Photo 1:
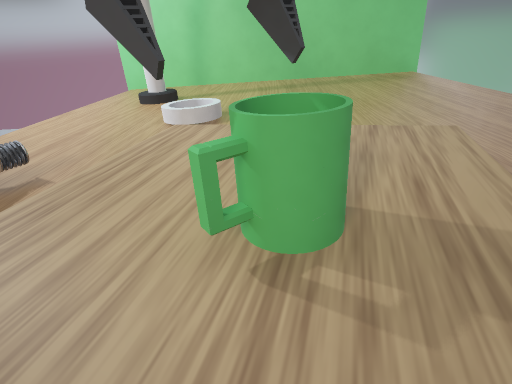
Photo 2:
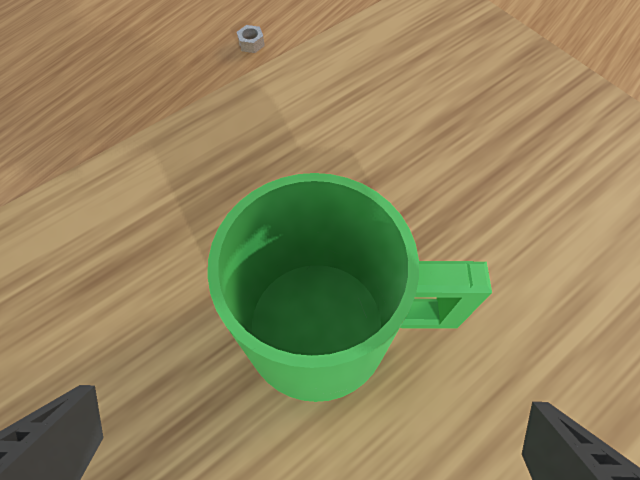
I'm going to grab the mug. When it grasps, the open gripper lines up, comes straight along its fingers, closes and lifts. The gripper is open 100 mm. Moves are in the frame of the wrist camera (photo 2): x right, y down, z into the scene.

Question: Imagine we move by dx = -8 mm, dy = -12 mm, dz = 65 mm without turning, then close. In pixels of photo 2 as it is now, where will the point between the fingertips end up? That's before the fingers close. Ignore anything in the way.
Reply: (294, 320)

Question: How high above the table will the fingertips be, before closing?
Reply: 47 mm

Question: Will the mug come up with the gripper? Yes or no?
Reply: Yes

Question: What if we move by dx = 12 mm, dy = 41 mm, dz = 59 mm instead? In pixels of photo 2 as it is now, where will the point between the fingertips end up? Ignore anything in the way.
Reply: (347, 466)

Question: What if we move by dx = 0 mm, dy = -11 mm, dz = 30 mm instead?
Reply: (312, 344)
